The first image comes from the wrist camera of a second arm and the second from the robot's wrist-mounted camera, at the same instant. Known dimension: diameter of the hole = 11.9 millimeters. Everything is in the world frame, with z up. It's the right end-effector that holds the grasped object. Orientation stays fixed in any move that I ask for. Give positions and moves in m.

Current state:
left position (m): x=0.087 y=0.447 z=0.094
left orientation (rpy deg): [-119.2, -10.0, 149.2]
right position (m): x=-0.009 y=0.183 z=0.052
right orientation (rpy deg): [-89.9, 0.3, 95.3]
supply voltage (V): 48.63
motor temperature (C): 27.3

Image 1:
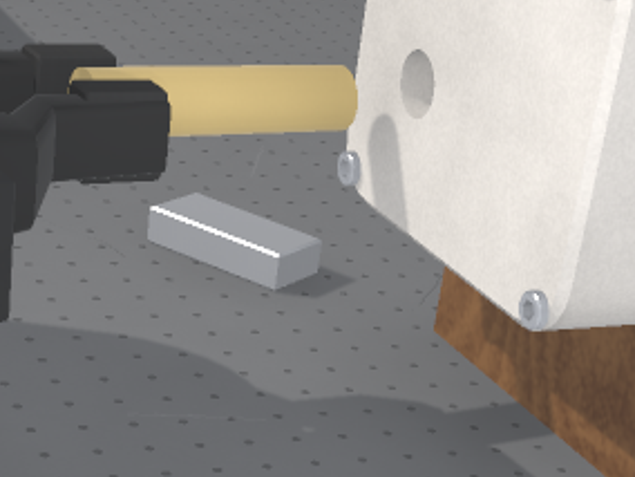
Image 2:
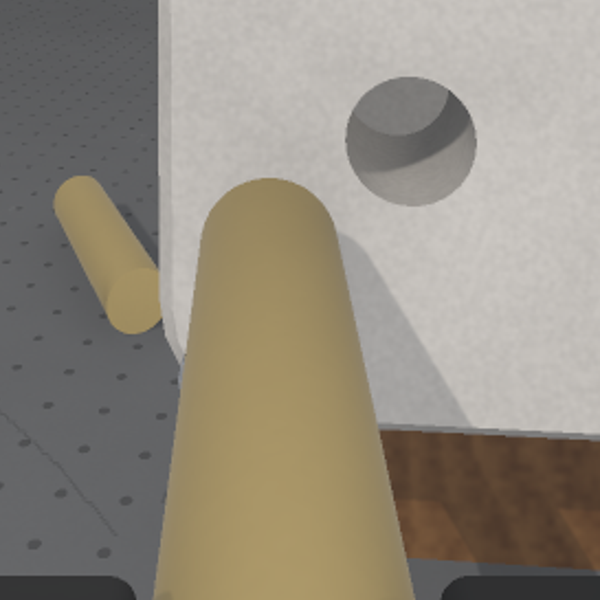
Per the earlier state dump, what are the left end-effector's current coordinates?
x=0.087 y=0.447 z=0.094

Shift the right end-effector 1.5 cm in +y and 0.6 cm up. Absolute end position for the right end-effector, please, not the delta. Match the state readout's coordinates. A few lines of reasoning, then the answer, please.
Now at x=-0.009 y=0.183 z=0.052
Move by x=0.000 y=0.015 z=0.006
x: -0.009 + 0.000 = -0.009
y: 0.183 + 0.015 = 0.198
z: 0.052 + 0.006 = 0.058
=> x=-0.009 y=0.198 z=0.058

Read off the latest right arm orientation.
[-89.9, 0.3, 95.3]
